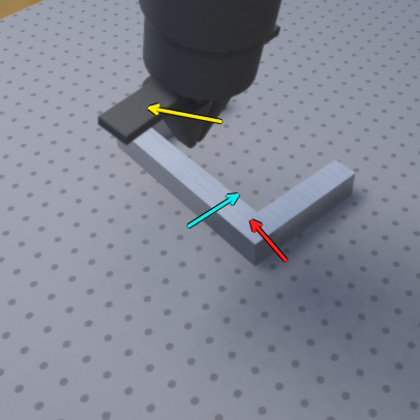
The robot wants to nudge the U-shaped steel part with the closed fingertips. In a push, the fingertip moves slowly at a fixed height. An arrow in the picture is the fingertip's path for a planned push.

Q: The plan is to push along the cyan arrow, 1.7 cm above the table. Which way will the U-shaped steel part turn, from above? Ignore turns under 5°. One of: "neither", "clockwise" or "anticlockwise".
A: anticlockwise
